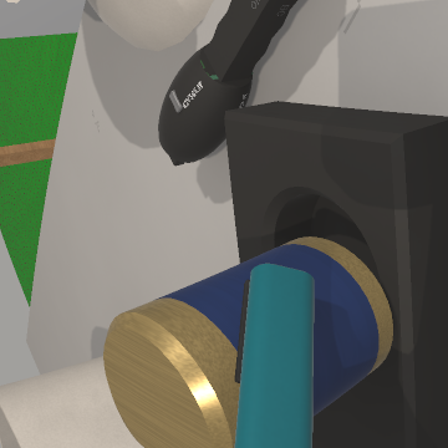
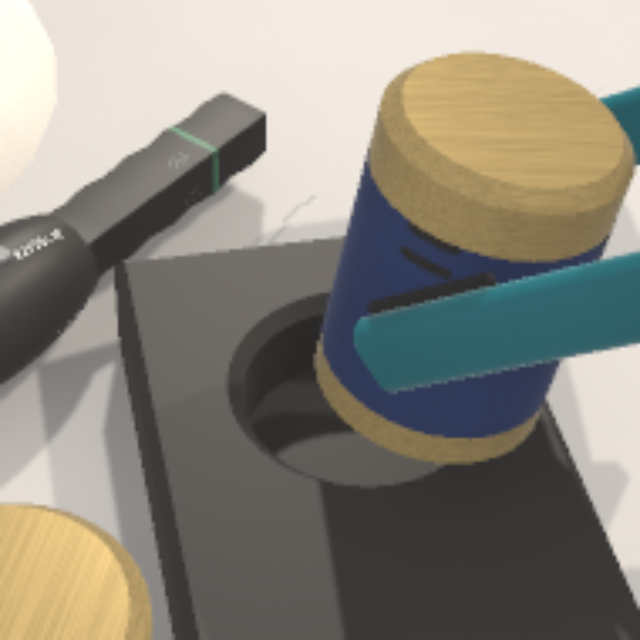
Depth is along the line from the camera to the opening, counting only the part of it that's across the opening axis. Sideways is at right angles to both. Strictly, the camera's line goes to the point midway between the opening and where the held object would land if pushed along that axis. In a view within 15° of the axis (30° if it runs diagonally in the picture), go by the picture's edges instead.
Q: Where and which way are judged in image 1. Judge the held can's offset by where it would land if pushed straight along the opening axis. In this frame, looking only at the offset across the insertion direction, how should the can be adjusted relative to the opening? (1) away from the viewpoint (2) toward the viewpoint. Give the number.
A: 1
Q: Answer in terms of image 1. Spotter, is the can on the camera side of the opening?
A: Yes
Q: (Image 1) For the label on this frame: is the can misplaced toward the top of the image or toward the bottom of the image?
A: Bottom
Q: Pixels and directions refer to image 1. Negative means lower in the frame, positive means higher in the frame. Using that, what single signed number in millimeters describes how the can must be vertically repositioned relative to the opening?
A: +7.5 mm
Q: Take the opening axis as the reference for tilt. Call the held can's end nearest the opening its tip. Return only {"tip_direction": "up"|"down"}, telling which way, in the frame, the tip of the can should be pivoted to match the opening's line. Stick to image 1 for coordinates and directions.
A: {"tip_direction": "down"}
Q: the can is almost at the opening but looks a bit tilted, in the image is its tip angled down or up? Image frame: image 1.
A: its tip is angled up.
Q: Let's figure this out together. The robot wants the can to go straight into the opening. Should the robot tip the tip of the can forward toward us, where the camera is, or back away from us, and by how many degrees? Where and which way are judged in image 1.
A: Forward toward us, 8 degrees.
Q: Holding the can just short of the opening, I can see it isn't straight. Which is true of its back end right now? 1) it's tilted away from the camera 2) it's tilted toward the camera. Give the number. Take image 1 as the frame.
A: 2
